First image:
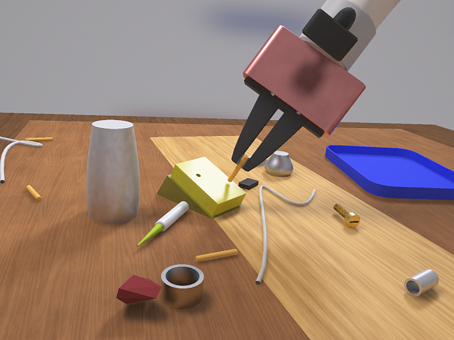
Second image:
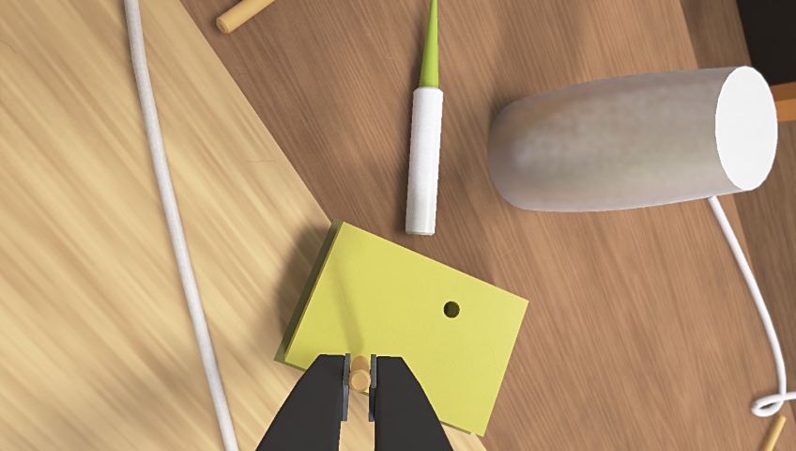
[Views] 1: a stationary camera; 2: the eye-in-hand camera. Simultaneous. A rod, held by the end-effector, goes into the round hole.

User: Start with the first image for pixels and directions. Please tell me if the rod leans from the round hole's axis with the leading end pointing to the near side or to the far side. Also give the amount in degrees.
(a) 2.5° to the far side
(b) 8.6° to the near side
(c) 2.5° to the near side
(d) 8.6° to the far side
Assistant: a
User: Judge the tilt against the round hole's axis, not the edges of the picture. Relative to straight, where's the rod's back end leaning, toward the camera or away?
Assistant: It's leaning toward the camera.
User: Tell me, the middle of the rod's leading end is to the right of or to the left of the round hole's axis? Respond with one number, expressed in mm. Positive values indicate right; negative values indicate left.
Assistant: 34.2
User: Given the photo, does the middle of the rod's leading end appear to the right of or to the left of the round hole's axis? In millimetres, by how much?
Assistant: 34.2 mm right
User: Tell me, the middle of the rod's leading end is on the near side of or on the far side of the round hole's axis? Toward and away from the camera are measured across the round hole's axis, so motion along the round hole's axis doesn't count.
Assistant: Far side
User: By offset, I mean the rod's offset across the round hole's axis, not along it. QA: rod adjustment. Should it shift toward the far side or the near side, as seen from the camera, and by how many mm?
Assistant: Near side, 11.6 mm
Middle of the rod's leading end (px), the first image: (229, 180)
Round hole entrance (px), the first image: (198, 175)
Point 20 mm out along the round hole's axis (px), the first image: (204, 161)
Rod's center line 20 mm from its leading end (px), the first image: (237, 168)
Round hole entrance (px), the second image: (451, 309)
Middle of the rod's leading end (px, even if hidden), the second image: (360, 364)
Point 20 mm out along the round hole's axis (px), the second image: (471, 311)
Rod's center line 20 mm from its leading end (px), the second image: (360, 371)
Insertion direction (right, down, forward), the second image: [-0.21, 0.13, 0.97]
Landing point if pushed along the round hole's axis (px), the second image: (359, 363)
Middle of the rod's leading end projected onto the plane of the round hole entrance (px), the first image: (228, 182)
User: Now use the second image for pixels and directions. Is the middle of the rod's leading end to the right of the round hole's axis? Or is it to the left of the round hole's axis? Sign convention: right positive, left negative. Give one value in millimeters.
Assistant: -31.7
